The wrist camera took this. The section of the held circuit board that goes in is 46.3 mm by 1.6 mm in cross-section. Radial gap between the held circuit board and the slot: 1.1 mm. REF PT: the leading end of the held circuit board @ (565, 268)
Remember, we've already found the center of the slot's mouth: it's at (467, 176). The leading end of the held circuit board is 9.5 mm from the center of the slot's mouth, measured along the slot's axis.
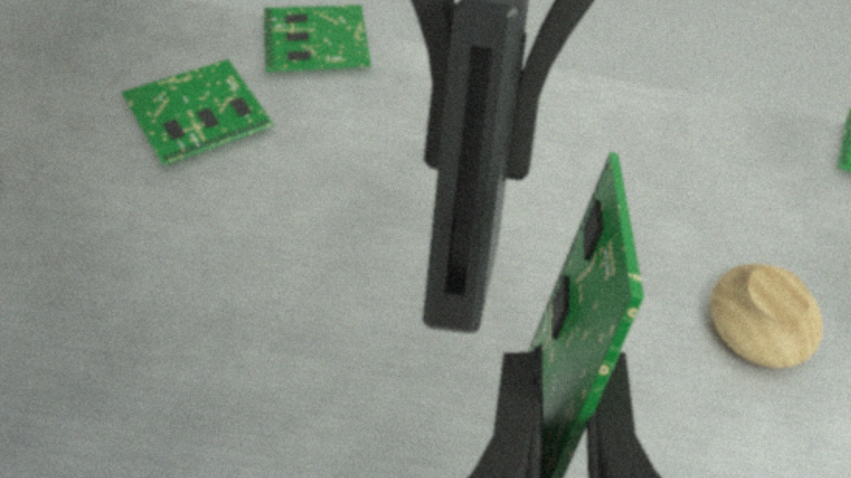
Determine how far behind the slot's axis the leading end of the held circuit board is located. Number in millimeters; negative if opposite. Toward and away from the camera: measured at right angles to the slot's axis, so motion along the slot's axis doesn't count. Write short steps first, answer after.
Leading end at (565, 268), slot at (467, 176)
Gap along the axis ≈ 9.5 mm
Pushed straight in, it lands at (566, 244)
Its miss has a component of 50.7 px away from the viewer
Scale that way ≈ 5.01 px/mm
Offset = 50.7 / 5.01 = 10.1 mm
Answer: 10.1
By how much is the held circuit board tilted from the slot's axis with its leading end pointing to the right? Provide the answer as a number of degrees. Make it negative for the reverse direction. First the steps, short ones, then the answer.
Leading end at (565, 268)
30 mm back along its center line: (565, 370)
If it were straight, that would be at (562, 370)
The difference has a component of 3.4 px to the right
At about 7.12 px/mm, that's 3.4 / 7.12 = 0.5 mm
Its rear end leans asin(0.5 / 30) = 1° that way, so its leading end points to the left
Answer: -1
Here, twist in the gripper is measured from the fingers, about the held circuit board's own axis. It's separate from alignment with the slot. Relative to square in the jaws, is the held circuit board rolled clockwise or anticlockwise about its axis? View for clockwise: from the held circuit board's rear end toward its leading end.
clockwise
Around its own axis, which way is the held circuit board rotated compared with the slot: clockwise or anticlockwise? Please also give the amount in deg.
13 degrees clockwise
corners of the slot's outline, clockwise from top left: (471, 45), (492, 48), (464, 296), (444, 293)
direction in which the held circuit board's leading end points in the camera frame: [-0.02, -0.27, 0.96]
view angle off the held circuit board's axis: 28 degrees
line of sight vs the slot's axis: 23 degrees
